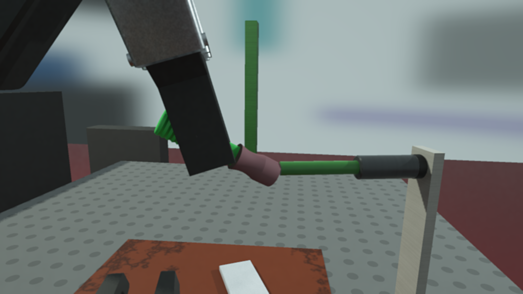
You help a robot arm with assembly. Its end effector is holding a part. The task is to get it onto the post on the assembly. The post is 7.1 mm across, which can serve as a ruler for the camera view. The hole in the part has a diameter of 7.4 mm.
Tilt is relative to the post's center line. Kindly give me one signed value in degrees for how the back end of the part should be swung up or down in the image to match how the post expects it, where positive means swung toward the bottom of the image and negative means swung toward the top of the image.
+24°
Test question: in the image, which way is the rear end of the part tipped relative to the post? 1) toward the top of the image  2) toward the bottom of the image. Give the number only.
1
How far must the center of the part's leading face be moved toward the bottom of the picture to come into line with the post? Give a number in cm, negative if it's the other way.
-0.29
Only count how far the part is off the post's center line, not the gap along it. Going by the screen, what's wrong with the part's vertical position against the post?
It's low
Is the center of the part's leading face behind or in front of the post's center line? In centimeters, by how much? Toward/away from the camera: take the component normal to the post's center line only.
Can't tell exactly from this view: probably between 0.10 cm in front and 1.10 cm behind. A closer look or another angle would help.
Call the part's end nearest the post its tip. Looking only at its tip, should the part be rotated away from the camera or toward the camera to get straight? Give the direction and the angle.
Toward the camera, 22°
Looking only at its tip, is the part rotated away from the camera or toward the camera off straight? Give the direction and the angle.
Away from the camera, 22°
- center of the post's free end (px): [280, 168]
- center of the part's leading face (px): [272, 174]
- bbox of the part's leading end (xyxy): [265, 162, 281, 186]
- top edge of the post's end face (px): [280, 161]
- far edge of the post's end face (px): [278, 168]
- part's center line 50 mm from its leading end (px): [183, 131]
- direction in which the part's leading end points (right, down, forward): [0.82, 0.42, 0.40]
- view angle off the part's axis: 62°
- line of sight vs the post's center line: 80°
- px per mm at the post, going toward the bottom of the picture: 2.0
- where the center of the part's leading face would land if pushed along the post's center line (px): [279, 174]
